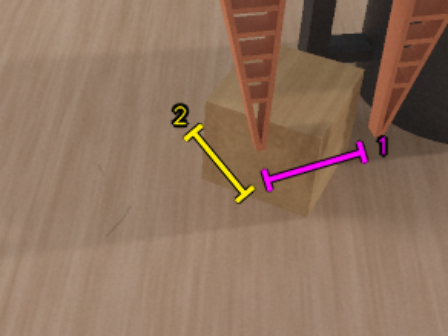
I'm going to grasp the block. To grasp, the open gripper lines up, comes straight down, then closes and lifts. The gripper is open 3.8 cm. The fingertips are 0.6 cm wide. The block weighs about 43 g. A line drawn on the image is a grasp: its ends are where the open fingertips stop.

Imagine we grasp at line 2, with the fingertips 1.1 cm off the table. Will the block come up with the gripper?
No.
